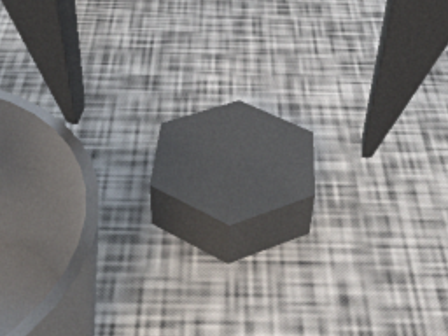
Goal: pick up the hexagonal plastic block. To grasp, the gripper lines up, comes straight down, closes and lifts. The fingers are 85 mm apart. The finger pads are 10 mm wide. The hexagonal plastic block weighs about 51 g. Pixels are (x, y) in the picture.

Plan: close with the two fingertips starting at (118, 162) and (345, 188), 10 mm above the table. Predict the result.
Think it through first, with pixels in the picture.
Way in: clear.
The fingers overlap it by 10 mm from their tips.
Width at the pads: 57 mm
Once gripped, the pads press on it head-on.
Weight: about 51 g
Center of mass: (233, 177), 1 mm horizontally from the middle of where it's gripped
The pads can hold that.
Answer: It's held firmly, and lifts cleanly.
